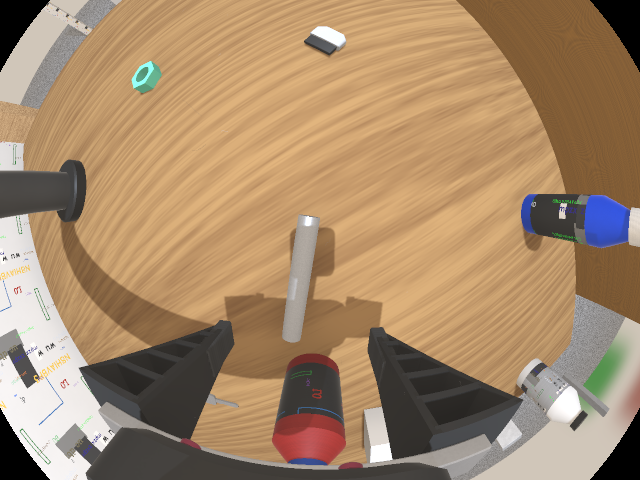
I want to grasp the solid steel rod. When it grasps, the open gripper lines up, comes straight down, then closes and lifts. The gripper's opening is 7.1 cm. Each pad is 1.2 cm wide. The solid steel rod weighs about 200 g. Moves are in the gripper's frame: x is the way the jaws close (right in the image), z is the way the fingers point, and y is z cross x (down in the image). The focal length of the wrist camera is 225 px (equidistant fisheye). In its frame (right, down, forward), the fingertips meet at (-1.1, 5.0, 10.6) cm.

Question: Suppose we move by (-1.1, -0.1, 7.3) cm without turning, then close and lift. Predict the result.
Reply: It slips out of the fingers as they lift.

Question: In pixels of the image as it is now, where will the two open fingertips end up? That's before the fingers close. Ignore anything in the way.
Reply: (252, 285) and (338, 288)
